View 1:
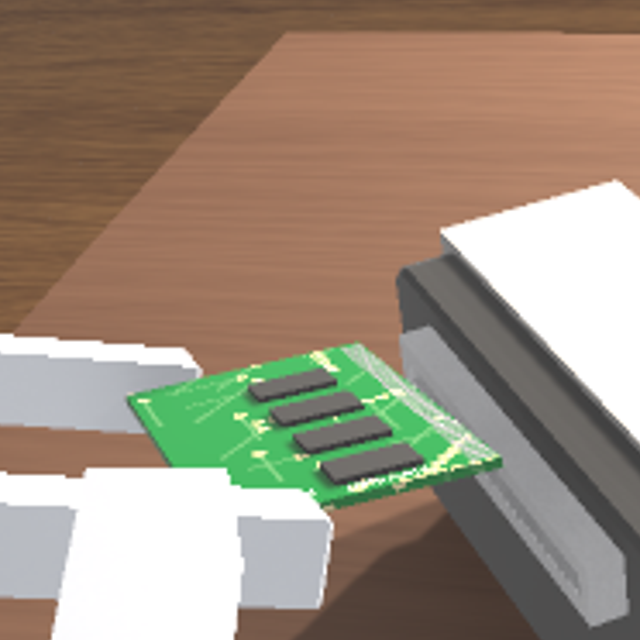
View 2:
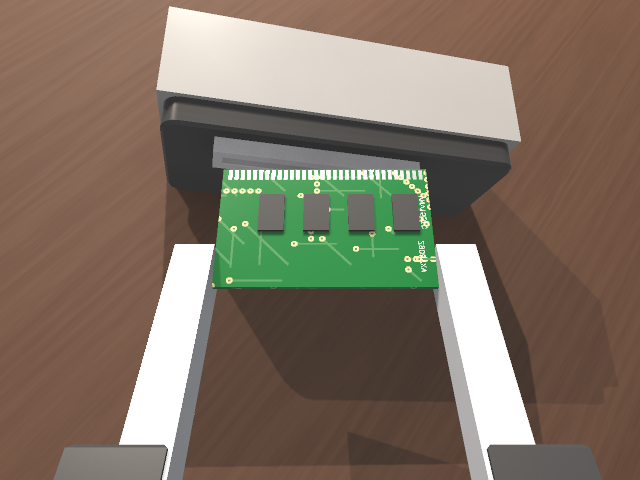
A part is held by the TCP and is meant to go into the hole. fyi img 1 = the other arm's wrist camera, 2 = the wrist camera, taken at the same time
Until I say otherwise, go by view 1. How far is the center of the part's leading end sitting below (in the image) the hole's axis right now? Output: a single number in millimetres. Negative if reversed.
-13

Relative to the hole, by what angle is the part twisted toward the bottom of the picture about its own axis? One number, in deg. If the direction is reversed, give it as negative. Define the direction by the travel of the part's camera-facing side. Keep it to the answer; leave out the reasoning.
-12.9

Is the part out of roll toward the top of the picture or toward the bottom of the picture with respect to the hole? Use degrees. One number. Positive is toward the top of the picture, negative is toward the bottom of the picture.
12.9

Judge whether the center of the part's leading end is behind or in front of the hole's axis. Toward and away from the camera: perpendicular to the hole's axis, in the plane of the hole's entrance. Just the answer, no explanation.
In front

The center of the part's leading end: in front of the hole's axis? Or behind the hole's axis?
In front

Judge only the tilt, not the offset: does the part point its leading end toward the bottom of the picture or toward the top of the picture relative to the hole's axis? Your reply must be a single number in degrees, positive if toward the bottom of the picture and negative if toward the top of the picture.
3.9

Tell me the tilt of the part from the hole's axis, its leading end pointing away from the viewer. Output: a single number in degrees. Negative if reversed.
1.7
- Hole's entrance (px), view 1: [485, 468]
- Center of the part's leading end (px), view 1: [424, 398]
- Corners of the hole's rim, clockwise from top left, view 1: [407, 360], [577, 575], [579, 596], [410, 379]
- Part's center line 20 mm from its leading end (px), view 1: [300, 427]
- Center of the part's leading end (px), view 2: [324, 170]
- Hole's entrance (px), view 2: [318, 171]
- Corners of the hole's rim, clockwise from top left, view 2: [222, 157], [408, 179], [404, 184], [222, 163]
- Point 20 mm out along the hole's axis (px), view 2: [317, 222]
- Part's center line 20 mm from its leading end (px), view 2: [325, 224]
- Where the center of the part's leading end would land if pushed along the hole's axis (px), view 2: [324, 149]
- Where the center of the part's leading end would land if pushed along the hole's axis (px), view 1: [472, 382]
